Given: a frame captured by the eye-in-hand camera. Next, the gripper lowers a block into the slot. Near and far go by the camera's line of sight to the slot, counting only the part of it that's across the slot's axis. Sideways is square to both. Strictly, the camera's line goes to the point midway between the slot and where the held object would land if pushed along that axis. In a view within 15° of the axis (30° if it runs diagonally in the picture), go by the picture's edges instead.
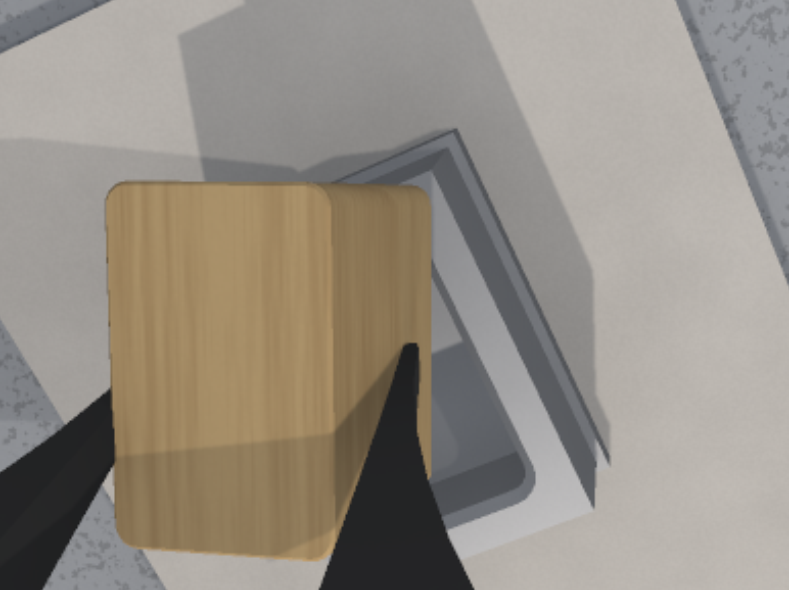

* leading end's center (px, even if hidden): (339, 335)
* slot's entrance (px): (387, 399)
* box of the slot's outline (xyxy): [236, 235, 531, 548]
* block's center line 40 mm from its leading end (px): (224, 369)
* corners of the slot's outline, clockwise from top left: (236, 307), (407, 235), (531, 487), (368, 548)
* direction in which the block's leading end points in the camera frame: [0.20, -0.10, 0.98]
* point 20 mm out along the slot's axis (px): (364, 447)
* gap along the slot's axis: 10 mm
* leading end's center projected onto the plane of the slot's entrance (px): (353, 316)
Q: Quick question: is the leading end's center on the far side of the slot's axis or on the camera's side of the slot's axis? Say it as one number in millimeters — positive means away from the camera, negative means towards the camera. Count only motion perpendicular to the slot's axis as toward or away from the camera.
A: -11
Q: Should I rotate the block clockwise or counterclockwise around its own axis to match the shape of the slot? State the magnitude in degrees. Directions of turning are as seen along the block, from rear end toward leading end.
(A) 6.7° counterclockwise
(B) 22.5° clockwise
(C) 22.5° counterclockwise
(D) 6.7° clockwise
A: C
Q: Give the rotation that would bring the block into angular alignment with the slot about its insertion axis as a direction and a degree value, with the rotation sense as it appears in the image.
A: anticlockwise 22.5 deg
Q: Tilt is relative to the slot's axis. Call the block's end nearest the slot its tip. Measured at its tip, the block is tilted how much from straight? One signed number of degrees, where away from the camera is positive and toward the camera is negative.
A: +6.8°
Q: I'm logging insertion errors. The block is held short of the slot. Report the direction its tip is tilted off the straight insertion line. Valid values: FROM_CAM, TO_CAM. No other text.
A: FROM_CAM
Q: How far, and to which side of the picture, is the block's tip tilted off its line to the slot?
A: 14.4° to the right
